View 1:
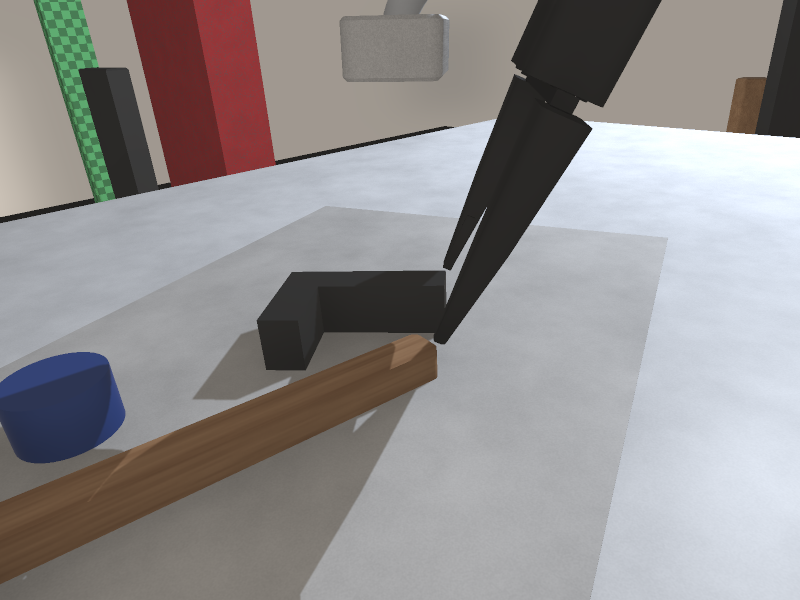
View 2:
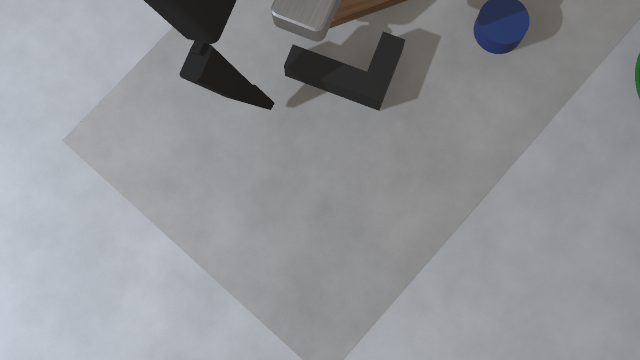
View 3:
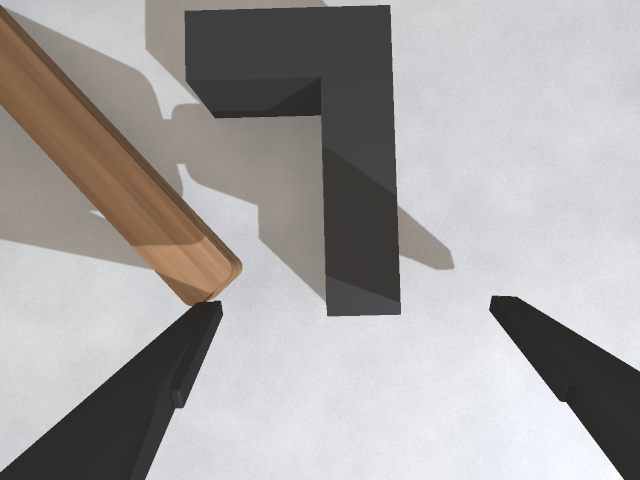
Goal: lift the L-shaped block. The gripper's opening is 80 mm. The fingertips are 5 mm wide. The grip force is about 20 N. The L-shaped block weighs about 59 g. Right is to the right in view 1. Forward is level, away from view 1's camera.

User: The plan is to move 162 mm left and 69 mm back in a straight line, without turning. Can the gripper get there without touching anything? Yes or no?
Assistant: No
